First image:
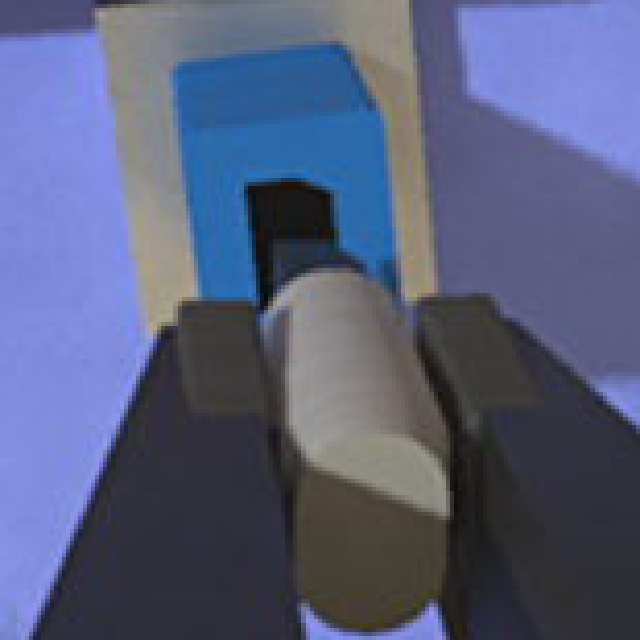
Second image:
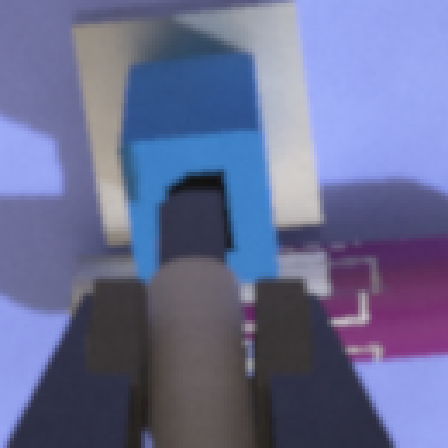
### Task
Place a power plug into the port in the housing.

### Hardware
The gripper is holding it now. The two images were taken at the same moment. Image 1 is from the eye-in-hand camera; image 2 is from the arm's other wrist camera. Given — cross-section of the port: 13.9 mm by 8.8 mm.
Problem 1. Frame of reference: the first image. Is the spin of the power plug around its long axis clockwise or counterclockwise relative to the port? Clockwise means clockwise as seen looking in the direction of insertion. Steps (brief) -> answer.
Across its tip, its midline runs from (275, 311) to (364, 311)
Matched to the port, that would run from (275, 316) to (364, 305)
So it's rolled about 7° clockwise
So: Clockwise

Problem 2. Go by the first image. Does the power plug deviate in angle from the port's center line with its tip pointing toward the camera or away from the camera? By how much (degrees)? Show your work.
If it were straight, the power plug would be seen about 22° from end-on
It's seen about 16° from end-on
Its tail end leans 22 - 16 = 6° toward the camera, so its tip points away from the camera
So: Away, 6°

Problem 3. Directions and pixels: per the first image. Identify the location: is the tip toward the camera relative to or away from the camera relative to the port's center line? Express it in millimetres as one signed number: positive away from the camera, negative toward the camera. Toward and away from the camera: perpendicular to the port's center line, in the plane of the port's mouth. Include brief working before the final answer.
The first image: tip at (319, 311), port at (294, 243)
The second image: tip at (188, 230), port at (199, 213)
Let g be the gap along the axis, d the offset away from the first image's camera, and s the offset to the right in the first image
s ≈ 0.6 mm
In the first image it looks 6.8 mm out along the axis: 0.34 g + 0.94 d = 6.8
In the second image it looks 2.3 mm out along the axis: 0.47 g - 0.85 d + 0.23 s = 2.3
Solving: g = 10.7 mm, d = 3.4 mm
So: 3.4

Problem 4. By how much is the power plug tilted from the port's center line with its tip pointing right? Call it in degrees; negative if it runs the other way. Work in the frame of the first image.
1

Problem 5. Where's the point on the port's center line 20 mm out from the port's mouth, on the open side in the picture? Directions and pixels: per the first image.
(314, 318)

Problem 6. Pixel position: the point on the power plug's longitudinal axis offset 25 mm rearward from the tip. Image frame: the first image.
(338, 392)

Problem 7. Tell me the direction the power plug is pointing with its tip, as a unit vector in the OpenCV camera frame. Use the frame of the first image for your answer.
[0.05, -0.25, 0.97]

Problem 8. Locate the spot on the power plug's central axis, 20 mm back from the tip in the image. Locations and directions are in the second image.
(194, 318)

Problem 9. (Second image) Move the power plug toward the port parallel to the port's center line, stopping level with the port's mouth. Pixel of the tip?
(189, 195)

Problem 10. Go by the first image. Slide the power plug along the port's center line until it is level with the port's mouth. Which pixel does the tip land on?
(308, 272)
